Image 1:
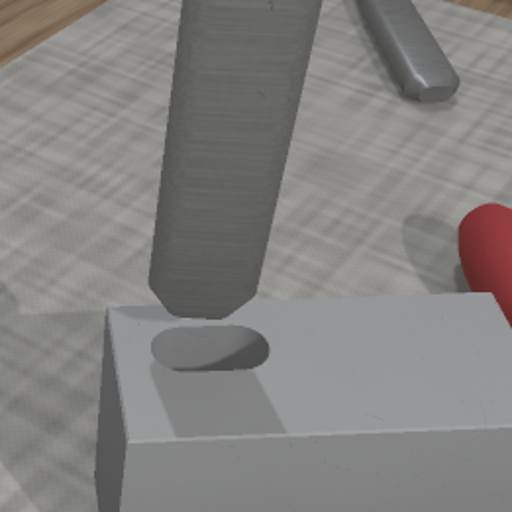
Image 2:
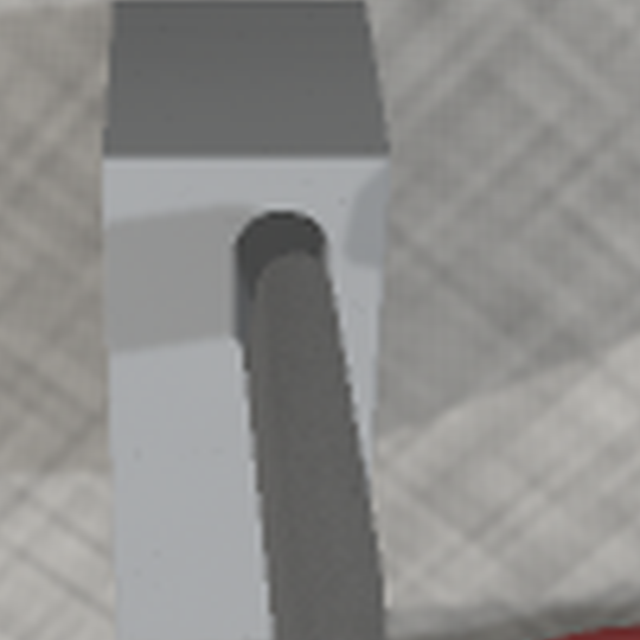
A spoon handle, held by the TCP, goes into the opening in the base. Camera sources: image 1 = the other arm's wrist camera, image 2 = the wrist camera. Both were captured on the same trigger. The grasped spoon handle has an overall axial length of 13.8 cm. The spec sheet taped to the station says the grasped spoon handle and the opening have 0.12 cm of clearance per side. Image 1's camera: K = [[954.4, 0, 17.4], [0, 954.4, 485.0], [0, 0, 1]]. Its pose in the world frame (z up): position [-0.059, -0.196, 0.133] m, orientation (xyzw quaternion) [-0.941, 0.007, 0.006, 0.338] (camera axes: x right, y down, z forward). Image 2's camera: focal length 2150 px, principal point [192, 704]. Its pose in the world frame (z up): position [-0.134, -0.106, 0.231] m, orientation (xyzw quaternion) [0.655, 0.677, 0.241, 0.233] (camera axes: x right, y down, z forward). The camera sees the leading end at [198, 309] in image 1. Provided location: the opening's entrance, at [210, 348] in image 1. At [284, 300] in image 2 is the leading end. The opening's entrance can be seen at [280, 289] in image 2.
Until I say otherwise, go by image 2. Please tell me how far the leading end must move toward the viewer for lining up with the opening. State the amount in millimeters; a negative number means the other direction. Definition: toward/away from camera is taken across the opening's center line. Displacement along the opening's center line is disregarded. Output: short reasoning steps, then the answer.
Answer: Image 2: leading end at [284, 300], opening at [280, 289]
Image 1: leading end at [198, 309], opening at [210, 348]
Let g be the gap along the axis, d the offset away from image 2's camera, and s the offset to the right in image 2
s ≈ 0.3 mm
In image 2 it looks 1.1 mm out along the axis: 0.47 g + 0.88 d = 1.1
In image 1 it looks 5.0 mm out along the axis: 0.75 g + 0.24 d + 0.62 s = 5.0
Solving: g = 7.3 mm, d = -2.6 mm
Answer: -2.6
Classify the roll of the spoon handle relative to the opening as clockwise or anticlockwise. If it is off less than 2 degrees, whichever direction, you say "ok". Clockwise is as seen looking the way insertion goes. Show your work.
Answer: Across its leading end, its midline runs from [262, 298] to [306, 303]
Matched to the opening, that would run from [262, 301] to [306, 300]
So it's rolled about 9° clockwise
Answer: Clockwise
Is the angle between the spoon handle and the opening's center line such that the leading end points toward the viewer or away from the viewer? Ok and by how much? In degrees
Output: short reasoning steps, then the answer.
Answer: Leading end at [284, 300]
50 mm back along its center line: [328, 622]
If it were straight, that would be at [306, 614]
The difference has a component of 10.0 px away from the viewer
At about 10.28 px/mm, that's 10.0 / 10.28 = 1.0 mm
Its tail end leans asin(1.0 / 50) = 1° that way, so its leading end points toward the viewer
Answer: Toward, 1 degree
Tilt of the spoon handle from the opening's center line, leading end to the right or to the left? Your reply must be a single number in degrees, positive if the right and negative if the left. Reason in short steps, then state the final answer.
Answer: Leading end at [284, 300]
50 mm back along its center line: [328, 622]
If it were straight, that would be at [306, 614]
The difference has a component of 22.3 px to the right
At about 12.88 px/mm, that's 22.3 / 12.88 = 1.7 mm
Its tail end leans asin(1.7 / 50) = 2° that way, so its leading end points to the left
Answer: -2
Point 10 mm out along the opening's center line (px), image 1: [220, 292]
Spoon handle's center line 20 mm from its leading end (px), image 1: [221, 177]
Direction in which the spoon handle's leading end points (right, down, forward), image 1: [0.00, 0.66, 0.75]
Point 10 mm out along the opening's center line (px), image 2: [283, 339]
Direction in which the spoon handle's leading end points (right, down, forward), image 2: [-0.04, -0.64, 0.76]
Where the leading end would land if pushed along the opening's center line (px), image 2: [282, 265]
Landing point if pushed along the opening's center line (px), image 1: [191, 348]
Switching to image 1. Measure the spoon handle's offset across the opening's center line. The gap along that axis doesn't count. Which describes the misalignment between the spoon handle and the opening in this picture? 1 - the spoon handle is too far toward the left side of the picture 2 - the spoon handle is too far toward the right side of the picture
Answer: 1
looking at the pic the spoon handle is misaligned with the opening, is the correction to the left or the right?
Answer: to the right
